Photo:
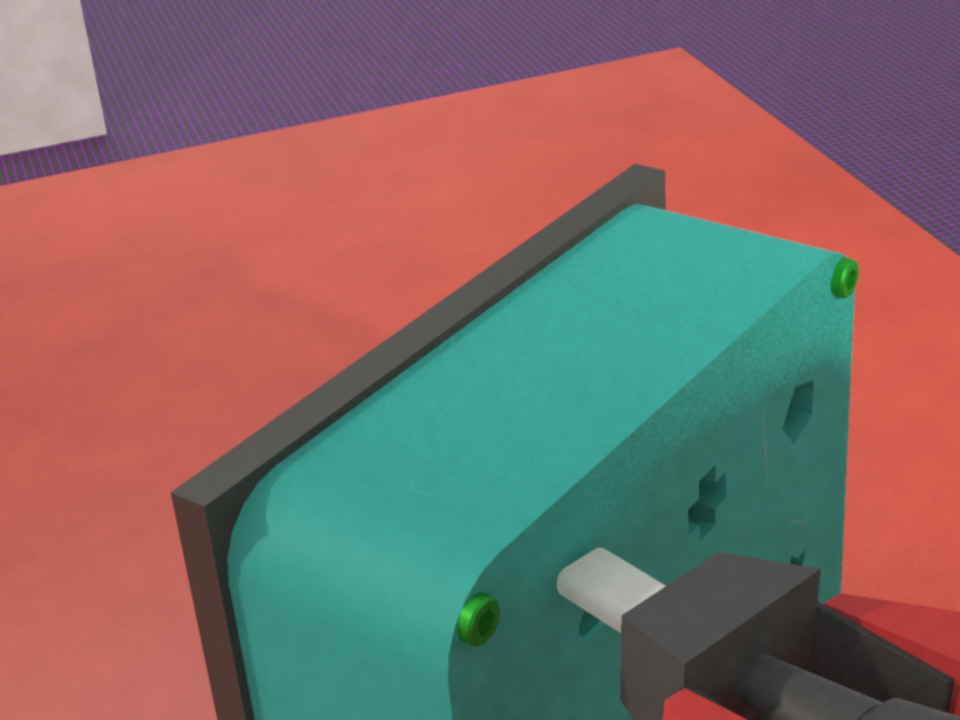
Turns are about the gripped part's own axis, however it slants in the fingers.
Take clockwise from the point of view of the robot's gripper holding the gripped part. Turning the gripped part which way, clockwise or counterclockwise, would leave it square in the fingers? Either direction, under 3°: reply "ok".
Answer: clockwise
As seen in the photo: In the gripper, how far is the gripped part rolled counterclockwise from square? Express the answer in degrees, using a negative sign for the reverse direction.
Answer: 5
